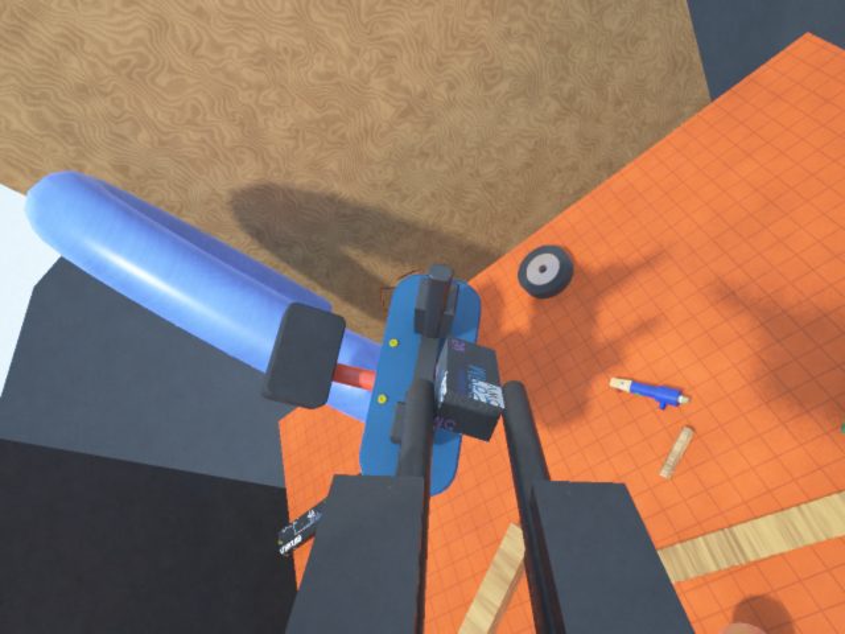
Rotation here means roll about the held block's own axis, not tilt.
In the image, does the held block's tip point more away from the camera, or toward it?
Away
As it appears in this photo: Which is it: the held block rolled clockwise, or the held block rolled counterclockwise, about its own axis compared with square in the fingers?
Clockwise
